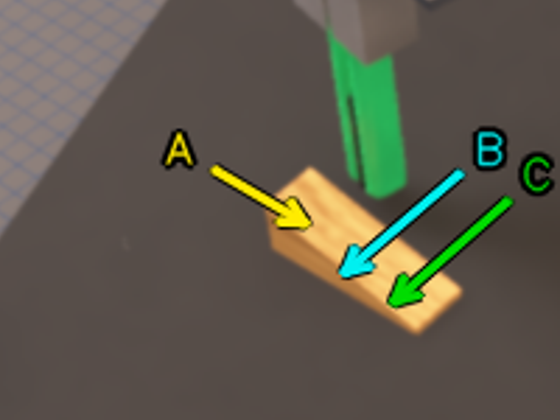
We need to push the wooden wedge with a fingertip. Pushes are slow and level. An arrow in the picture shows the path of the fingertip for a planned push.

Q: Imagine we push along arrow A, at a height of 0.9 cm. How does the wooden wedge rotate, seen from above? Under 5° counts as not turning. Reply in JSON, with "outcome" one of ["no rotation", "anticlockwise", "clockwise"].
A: {"outcome": "no rotation"}
